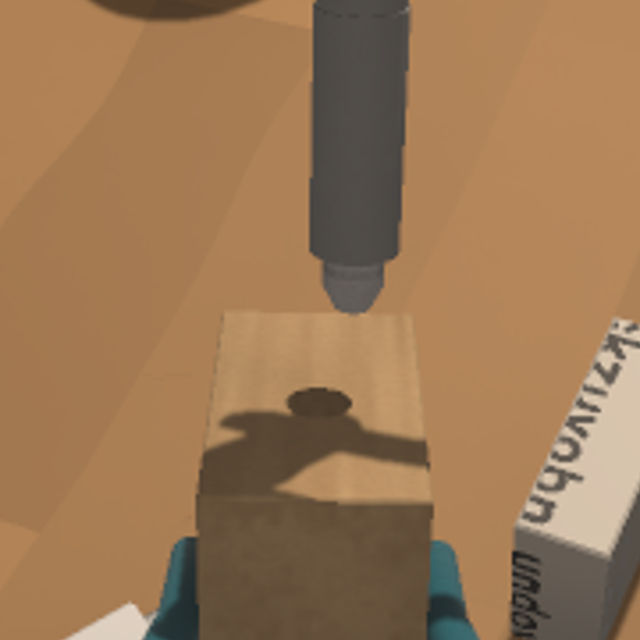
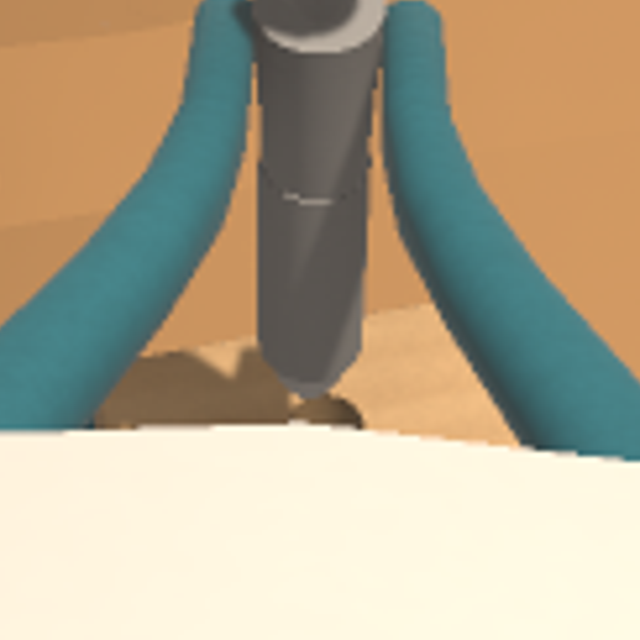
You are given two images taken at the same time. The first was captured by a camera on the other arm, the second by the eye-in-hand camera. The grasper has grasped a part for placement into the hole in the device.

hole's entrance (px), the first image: (318, 402)
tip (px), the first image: (352, 306)
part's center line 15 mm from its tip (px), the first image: (357, 150)
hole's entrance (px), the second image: (326, 426)
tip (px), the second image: (308, 381)
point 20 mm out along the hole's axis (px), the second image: (333, 281)
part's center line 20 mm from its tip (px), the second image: (313, 225)
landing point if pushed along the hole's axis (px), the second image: (305, 461)
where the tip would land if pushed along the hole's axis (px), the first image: (349, 415)
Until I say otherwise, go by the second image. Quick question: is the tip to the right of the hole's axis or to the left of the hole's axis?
left
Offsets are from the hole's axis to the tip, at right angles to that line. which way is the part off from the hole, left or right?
left
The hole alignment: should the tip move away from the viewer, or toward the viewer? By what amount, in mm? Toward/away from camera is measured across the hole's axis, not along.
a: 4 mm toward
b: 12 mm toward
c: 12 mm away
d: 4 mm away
d
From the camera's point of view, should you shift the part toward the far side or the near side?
The far side
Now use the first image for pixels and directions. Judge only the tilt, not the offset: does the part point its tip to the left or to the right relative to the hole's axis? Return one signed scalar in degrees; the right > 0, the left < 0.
0
